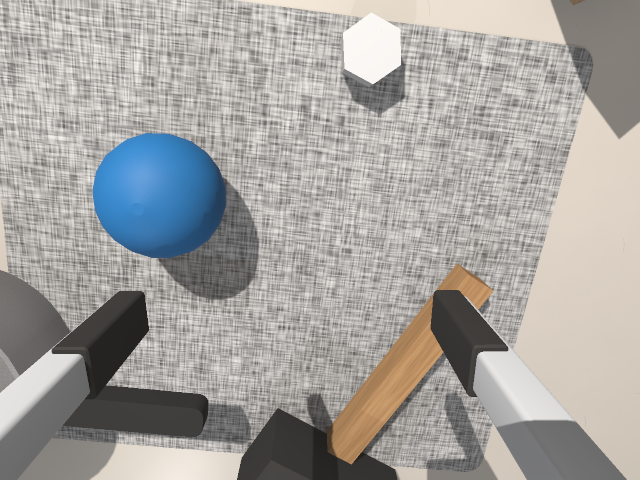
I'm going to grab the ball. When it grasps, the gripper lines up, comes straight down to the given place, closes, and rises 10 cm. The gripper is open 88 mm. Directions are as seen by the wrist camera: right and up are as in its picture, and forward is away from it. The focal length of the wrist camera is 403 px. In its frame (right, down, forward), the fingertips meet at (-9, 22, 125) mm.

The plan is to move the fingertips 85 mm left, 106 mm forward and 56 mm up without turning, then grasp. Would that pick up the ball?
Yes

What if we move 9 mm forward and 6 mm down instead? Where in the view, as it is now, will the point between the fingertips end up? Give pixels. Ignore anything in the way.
(292, 323)

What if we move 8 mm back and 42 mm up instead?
(288, 171)

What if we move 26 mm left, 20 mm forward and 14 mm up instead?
(222, 261)

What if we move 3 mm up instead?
(290, 302)

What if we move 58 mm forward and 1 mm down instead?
(299, 290)

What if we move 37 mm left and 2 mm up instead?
(170, 303)

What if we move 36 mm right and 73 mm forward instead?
(375, 284)
